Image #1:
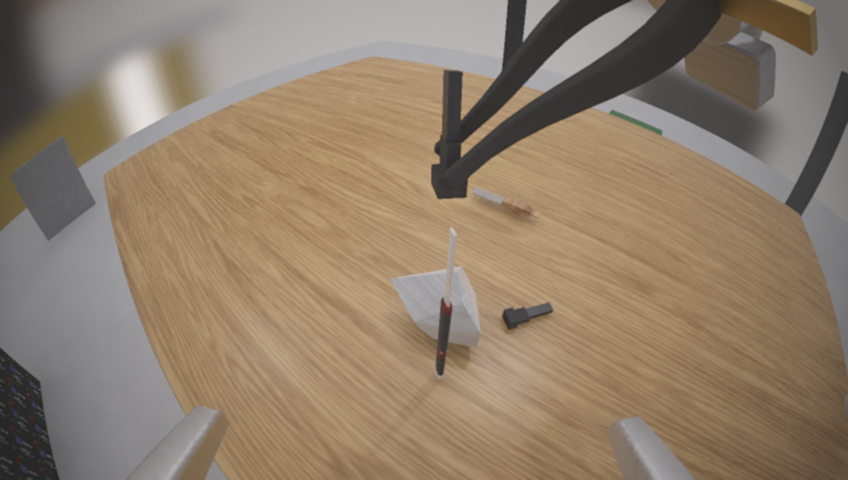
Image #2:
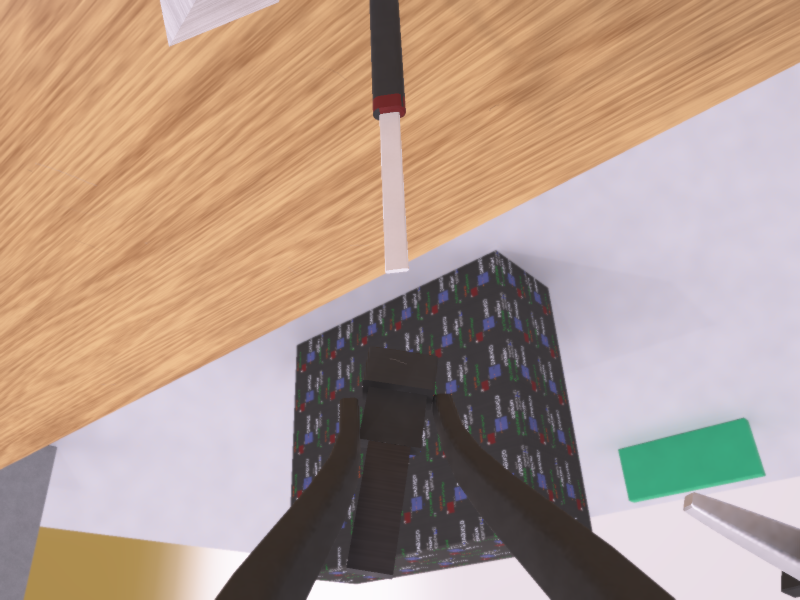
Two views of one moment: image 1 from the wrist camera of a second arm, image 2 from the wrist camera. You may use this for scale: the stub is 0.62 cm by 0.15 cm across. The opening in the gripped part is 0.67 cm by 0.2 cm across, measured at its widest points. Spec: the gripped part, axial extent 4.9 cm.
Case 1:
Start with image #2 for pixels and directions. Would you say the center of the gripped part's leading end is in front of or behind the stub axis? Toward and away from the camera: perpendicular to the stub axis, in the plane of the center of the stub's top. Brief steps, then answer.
Image #2: leading end at (402, 361), stub at (397, 270)
Image #1: leading end at (448, 190), stub at (453, 231)
Let g be the gap along the axis, d the offset away from image #2's camera, and s the offset to the right in image #2
s ≈ 0.3 mm
In image #2 it looks 22.3 mm out along the axis: 0.84 g + 0.54 d = 22.3
In image #1 it looks -3.6 mm across the axis (right is positive): -0.94 d + 0.33 s = -3.6
Solving: g = 24.0 mm, d = 3.9 mm
Final answer: behind
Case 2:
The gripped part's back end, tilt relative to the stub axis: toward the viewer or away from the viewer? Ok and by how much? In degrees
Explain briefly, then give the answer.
If it were straight, the gripped part would be seen about 65° from end-on
It's seen about 63° from end-on
Its back end leans 65 - 63 = 2° toward the viewer, so its leading end points away from the viewer
Final answer: toward, 2°
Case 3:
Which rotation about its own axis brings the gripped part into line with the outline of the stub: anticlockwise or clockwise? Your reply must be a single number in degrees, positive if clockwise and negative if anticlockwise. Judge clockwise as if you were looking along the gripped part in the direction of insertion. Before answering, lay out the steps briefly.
Across its leading end, its midline runs from (368, 356) to (436, 366)
Matched to the stub, that would run from (369, 359) to (436, 363)
So it's rolled about 11° clockwise
Final answer: -11
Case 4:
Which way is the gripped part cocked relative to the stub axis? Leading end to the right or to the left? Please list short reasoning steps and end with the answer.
Leading end at (402, 361)
30 mm back along its center line: (383, 482)
If it were straight, that would be at (408, 485)
The difference has a component of 24.7 px to the left
At about 4.52 px/mm, that's 24.7 / 4.52 = 5.5 mm
Its back end leans asin(5.5 / 30) = 11° that way, so its leading end points to the right
Final answer: right
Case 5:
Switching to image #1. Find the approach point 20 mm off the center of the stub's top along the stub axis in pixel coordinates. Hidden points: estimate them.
(456, 196)
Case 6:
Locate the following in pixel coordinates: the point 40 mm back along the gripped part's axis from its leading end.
(452, 94)
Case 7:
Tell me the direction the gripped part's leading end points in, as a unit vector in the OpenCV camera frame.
[-0.01, 0.84, 0.54]
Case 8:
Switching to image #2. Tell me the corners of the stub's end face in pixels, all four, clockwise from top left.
(384, 270), (408, 267), (409, 271), (385, 273)
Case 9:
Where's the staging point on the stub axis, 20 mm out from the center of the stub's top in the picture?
(400, 340)
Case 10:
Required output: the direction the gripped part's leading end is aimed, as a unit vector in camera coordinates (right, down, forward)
[0.14, -0.83, 0.54]
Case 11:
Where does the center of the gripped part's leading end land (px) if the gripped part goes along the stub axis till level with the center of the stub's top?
(398, 278)
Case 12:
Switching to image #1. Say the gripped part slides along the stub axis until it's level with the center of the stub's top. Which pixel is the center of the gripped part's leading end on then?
(445, 233)
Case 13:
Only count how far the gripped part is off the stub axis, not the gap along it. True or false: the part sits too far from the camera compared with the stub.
False
